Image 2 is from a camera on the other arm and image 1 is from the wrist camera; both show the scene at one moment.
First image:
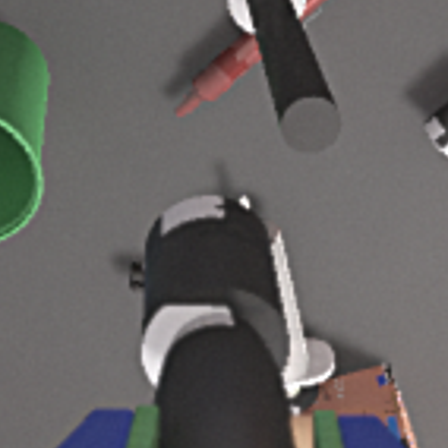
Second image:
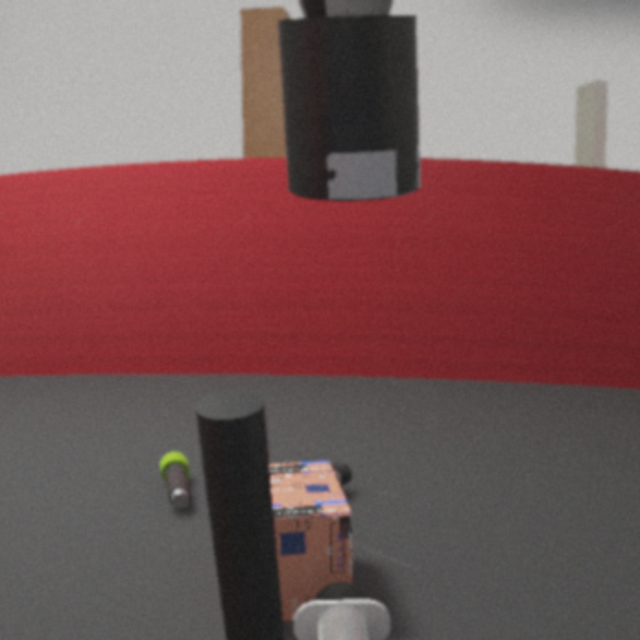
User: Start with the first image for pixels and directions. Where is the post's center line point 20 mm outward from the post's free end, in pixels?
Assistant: (332, 186)

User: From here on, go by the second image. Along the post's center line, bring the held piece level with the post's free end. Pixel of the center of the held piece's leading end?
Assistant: (361, 391)

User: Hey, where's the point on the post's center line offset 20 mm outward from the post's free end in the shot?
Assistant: (214, 254)

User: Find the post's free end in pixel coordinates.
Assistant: (229, 404)

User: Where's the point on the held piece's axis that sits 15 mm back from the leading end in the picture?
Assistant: (349, 65)

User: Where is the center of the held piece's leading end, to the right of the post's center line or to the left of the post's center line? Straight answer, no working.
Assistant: Right

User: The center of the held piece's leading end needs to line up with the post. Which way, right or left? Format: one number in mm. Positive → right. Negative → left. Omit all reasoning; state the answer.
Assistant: -17

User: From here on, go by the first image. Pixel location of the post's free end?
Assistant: (311, 125)

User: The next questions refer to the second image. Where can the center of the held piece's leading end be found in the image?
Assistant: (354, 188)

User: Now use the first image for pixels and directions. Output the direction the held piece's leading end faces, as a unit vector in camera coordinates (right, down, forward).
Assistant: [-0.07, -0.44, 0.89]

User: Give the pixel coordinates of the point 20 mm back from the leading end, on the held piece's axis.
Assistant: (216, 346)

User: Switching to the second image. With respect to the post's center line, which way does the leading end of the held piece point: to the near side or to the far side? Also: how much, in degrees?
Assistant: 0°

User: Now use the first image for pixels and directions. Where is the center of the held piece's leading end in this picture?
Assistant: (208, 251)

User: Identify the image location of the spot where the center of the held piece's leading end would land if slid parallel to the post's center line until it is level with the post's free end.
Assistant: (200, 159)

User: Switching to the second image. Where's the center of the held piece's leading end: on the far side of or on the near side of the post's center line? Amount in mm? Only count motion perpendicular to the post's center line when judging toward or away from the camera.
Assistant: 1 mm to the far side

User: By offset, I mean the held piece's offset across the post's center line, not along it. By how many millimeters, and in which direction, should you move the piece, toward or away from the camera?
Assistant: 1 mm toward the camera

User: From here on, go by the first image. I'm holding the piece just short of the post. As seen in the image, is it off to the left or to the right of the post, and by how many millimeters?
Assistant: To the left, 17 mm

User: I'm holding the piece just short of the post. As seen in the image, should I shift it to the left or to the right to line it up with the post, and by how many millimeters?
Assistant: To the right, 17 mm

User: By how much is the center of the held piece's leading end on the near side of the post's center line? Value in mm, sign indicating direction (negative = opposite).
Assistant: -2
